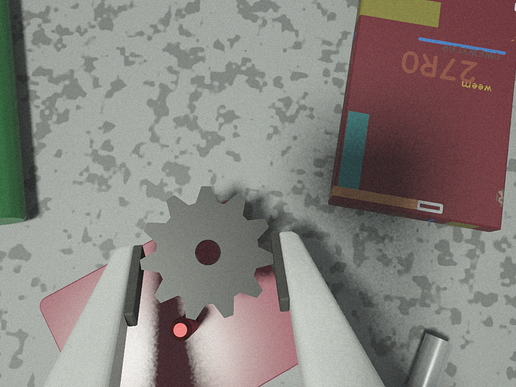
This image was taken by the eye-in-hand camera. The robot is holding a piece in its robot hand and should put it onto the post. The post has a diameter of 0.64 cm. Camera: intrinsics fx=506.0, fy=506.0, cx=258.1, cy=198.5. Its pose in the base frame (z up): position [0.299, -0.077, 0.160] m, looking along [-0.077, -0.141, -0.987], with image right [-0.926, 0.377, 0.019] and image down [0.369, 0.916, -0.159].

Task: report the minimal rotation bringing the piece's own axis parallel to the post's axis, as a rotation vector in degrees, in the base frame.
[4, 4, 0]

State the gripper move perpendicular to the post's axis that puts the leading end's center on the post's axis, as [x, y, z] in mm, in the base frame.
[14.8, 16.8, 0.0]

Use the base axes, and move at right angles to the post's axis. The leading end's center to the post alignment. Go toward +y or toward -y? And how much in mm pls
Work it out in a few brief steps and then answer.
Move to the right ≈ -7.4 mm, along [-0.93, 0.38, 0.00]
Move toward the bottom of the picture ≈ 21.1 mm, along [0.38, 0.93, 0.00]
y: -7.4 × 0.38 + 21.1 × 0.93 = 16.8 mm
Final answer: +y, 16.8 mm

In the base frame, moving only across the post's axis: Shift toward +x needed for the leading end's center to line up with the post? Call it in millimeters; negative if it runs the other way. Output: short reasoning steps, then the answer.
Move to the right ≈ -7.4 mm, along [-0.93, 0.38, 0.00]
Move toward the bottom of the picture ≈ 21.1 mm, along [0.38, 0.93, 0.00]
x: -7.4 × -0.93 + 21.1 × 0.38 = 14.9 mm
Final answer: 14.9

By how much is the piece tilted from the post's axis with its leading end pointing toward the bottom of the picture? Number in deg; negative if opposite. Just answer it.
-3

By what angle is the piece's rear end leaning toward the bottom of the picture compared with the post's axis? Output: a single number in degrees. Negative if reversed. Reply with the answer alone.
3

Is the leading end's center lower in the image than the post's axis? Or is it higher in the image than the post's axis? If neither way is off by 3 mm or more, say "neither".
Higher

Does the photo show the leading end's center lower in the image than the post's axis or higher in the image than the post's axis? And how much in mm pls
Higher, 21.1 mm

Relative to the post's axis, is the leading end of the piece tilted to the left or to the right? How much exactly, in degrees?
Left, 6 degrees

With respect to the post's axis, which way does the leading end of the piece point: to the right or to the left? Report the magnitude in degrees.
Left, 6 degrees

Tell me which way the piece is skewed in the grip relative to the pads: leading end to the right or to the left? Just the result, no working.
Left

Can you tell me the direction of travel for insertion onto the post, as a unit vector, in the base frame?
[0.00, 0.00, -1.00]

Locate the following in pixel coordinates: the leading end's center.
(207, 252)

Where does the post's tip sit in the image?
(180, 330)

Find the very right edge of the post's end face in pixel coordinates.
(186, 330)

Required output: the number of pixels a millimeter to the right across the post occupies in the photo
3.6

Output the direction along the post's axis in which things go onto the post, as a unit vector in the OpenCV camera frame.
[-0.02, 0.16, 0.99]

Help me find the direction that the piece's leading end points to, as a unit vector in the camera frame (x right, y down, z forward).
[-0.12, 0.11, 0.99]

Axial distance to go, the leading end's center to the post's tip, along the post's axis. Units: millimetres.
Hard to tell when looking along the axis: about 0 to 7 mm. A side view would help.

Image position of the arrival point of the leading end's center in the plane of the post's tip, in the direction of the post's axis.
(208, 253)

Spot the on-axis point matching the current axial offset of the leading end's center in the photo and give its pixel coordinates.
(178, 331)

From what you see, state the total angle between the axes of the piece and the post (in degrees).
6 degrees
